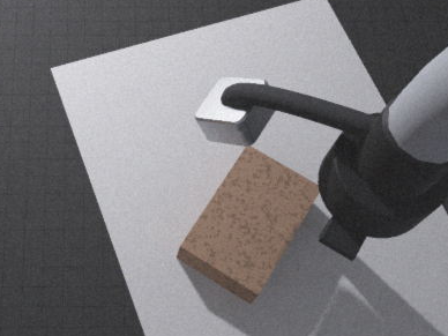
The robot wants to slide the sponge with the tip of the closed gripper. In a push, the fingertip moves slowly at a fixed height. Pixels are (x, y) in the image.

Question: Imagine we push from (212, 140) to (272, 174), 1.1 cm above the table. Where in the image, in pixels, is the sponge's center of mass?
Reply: (248, 222)

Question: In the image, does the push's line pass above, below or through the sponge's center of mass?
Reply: Above it

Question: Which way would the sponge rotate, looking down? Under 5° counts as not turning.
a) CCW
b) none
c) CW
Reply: c
